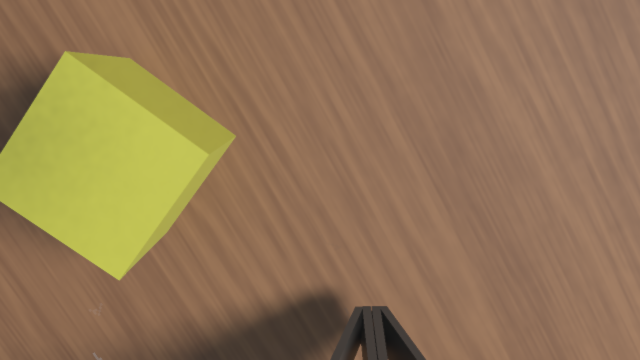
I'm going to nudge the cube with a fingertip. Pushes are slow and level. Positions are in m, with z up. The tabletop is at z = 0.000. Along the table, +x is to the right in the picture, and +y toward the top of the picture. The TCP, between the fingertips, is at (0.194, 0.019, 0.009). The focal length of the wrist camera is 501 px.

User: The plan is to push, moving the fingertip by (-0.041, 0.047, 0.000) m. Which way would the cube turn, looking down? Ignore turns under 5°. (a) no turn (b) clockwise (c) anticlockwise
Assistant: c
